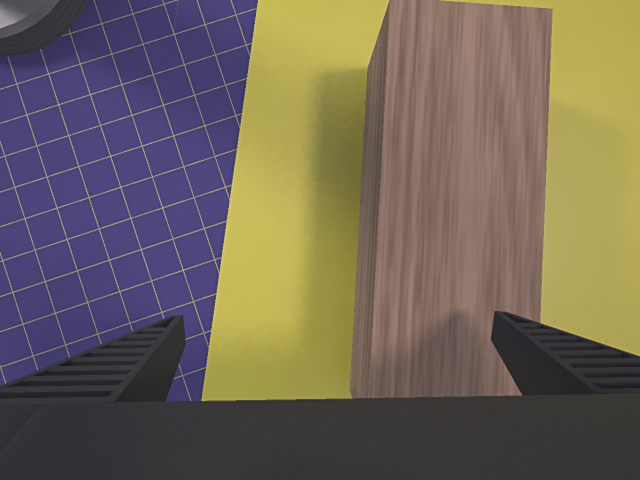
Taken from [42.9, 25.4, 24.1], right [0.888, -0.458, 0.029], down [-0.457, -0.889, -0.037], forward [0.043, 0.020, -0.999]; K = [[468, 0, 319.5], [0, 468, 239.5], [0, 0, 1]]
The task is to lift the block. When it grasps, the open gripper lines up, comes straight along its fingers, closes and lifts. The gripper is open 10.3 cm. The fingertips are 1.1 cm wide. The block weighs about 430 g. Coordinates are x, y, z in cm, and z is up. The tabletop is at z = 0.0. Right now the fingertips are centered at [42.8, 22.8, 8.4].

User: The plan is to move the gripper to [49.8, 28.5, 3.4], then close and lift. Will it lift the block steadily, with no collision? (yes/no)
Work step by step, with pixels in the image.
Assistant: Open fingertips: [296, 125] and [523, 125]
Their height above the table: 3.4 cm
Way in: clear.
The fingers overlap it by 3.8 cm from their tips.
Width at the pads: 6.2 cm
Once gripped, the pads press on it head-on.
Weight: about 430 g
Center of mass: [436, 226]
The pads can hold that.
Answer: yes

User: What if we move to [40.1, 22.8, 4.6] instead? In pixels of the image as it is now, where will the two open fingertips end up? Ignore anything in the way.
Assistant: [149, 345] and [399, 342]

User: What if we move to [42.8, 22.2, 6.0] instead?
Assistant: [208, 334] and [475, 331]

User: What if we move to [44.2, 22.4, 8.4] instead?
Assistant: [229, 321] and [535, 317]

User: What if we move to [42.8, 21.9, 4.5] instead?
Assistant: [219, 334] and [465, 331]

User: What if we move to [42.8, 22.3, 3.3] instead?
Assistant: [220, 322] and [452, 319]

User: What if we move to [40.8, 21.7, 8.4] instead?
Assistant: [146, 387] and [456, 382]

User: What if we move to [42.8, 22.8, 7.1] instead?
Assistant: [194, 323] and [478, 320]

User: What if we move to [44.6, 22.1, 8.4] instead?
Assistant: [241, 323] and [547, 320]
